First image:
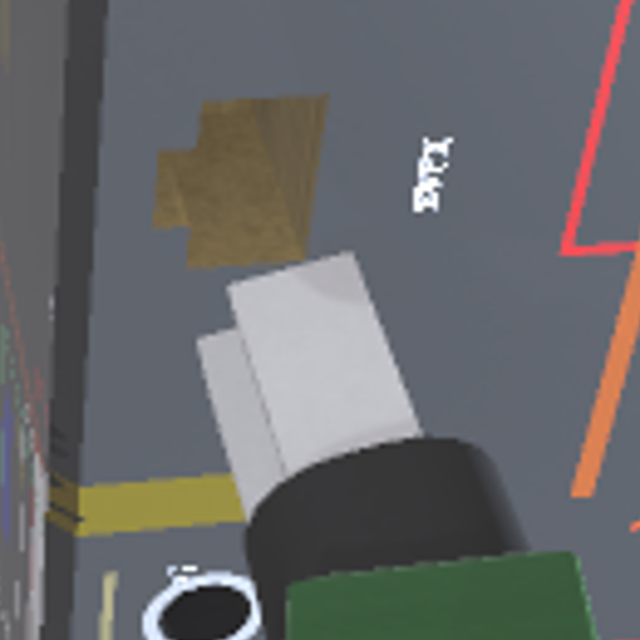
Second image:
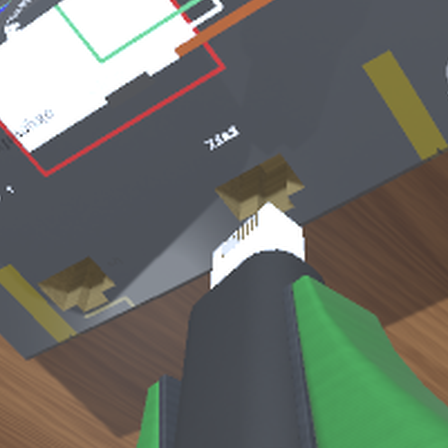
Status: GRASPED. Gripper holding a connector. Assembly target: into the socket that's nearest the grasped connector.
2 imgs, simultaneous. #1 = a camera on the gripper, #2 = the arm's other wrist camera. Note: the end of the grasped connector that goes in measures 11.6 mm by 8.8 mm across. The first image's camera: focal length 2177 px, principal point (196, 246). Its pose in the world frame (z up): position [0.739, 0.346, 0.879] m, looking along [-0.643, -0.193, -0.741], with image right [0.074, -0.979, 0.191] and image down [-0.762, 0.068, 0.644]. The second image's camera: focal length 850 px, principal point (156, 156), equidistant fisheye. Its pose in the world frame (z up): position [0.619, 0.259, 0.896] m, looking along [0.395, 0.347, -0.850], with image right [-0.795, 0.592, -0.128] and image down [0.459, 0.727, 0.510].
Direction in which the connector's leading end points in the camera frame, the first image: [-0.21, -0.68, 0.70]
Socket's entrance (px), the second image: (259, 188)
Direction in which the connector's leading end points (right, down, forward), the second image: [0.10, -0.47, 0.88]
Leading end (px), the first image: (302, 339)
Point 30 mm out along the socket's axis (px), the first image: (388, 578)
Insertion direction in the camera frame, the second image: [0.13, -0.51, 0.85]
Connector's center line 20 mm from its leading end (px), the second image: (256, 328)
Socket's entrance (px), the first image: (255, 184)
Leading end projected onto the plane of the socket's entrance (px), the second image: (260, 189)
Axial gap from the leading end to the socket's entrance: 13.3 mm
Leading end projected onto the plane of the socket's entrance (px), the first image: (250, 183)
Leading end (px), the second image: (257, 239)
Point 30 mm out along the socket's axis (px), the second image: (252, 315)
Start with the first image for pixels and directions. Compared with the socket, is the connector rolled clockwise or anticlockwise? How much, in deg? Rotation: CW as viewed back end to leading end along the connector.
14 deg anticlockwise
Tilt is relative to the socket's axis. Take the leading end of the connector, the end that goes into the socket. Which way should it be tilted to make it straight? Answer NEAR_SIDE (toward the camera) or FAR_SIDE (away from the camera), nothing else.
FAR_SIDE
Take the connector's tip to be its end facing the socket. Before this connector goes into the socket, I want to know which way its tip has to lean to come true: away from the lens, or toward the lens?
Away from the lens
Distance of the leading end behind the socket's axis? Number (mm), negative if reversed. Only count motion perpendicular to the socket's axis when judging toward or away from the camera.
-0.2
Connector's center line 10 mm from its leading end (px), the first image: (351, 481)
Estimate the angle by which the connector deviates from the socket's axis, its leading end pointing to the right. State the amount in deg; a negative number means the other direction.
0
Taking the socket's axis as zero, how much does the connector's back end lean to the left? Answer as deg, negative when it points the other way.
0
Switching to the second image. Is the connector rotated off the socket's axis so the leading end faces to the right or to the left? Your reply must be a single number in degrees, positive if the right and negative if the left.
-1
